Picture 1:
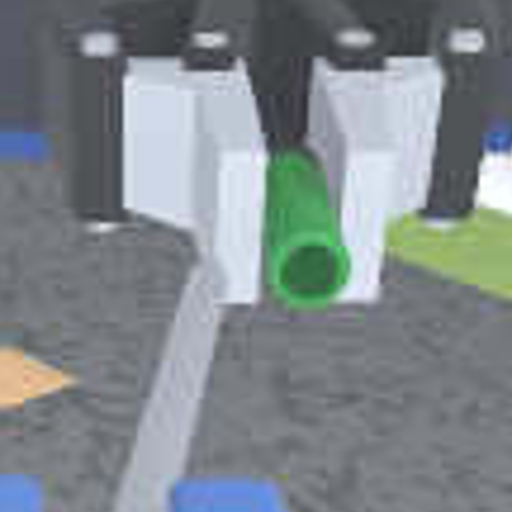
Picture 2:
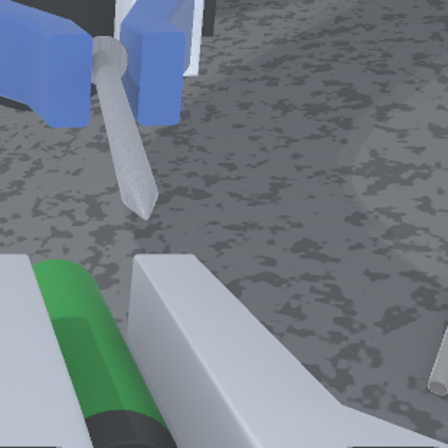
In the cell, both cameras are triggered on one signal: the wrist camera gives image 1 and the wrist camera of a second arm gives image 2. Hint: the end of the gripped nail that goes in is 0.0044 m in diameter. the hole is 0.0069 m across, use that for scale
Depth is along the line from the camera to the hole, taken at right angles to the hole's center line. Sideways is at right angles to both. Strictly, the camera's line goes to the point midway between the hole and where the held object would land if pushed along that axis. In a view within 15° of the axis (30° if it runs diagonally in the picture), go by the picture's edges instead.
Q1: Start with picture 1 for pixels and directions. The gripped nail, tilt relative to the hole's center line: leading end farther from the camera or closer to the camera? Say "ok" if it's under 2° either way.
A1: farther
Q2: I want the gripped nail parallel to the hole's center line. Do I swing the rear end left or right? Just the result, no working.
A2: right
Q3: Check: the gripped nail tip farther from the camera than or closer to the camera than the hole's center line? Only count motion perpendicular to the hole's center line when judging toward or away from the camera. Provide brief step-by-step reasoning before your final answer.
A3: Picture 1: leading end at [215, 257], hole at [310, 272]
Picture 2: leading end at [145, 217], hole at [53, 298]
Let g be the gap along the axis, d the offset away from picture 1's camera, and s the offset to the right in picture 1
s ≈ -10.0 mm
In picture 1 it looks -4.5 mm out along the axis: 0.44 g + 0.9 d + 0.06 s = -4.5
In picture 2 it looks 5.1 mm out along the axis: 0.51 g - 0.7 d + 0.5 s = 5.1
Solving: g = 8.3 mm, d = -8.4 mm
Answer: closer
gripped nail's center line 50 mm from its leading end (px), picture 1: [147, 495]
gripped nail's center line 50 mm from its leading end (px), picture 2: [110, 90]
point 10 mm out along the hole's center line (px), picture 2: [37, 256]
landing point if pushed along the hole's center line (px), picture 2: [169, 249]
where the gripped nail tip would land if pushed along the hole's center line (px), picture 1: [211, 226]
